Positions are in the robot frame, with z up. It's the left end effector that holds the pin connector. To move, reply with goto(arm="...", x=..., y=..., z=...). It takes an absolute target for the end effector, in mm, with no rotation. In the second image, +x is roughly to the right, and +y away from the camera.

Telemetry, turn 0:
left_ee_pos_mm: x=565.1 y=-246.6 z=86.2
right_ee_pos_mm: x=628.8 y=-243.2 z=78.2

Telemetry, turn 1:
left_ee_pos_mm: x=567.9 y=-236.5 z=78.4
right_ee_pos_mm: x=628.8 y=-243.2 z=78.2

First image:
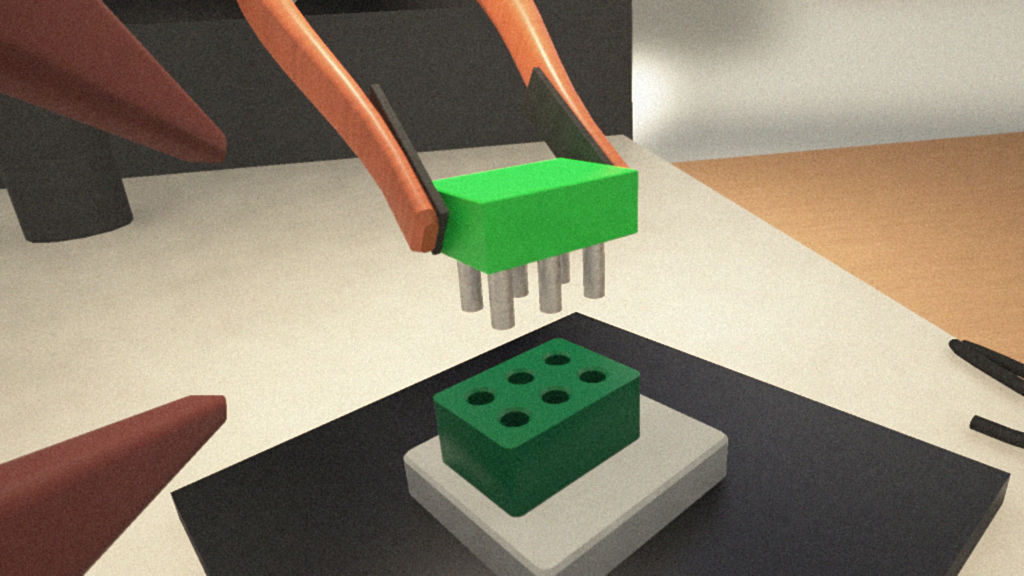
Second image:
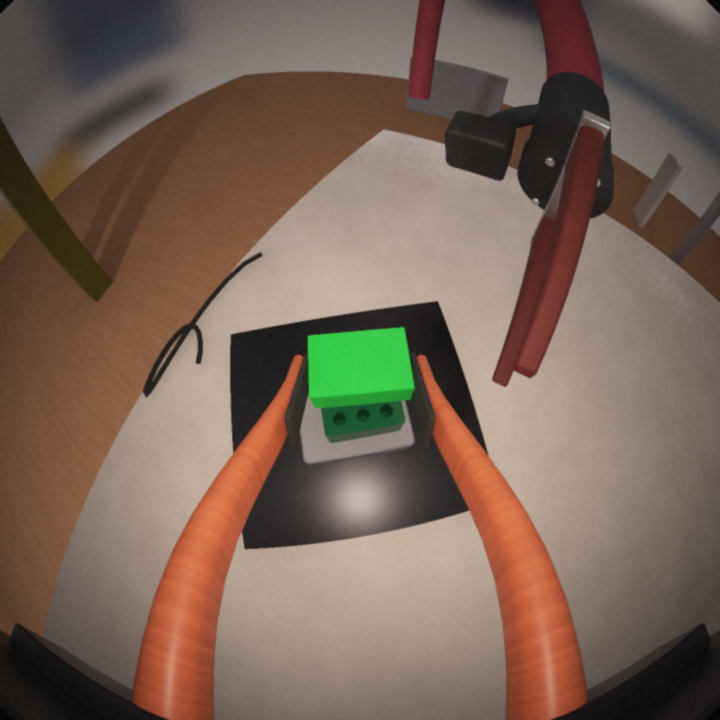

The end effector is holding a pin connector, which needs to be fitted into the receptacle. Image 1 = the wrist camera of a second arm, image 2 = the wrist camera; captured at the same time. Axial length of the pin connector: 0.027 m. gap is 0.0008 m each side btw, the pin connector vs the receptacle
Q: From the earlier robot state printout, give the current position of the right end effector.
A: x=628.8 y=-243.2 z=78.2
